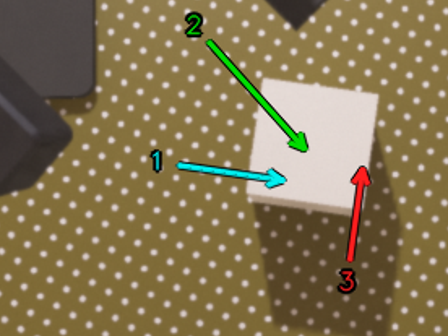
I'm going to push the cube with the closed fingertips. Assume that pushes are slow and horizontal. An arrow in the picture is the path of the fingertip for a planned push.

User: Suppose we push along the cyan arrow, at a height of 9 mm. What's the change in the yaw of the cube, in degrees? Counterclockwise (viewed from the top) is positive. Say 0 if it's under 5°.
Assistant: 22

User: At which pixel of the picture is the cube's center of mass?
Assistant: (312, 150)

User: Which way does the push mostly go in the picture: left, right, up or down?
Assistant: right
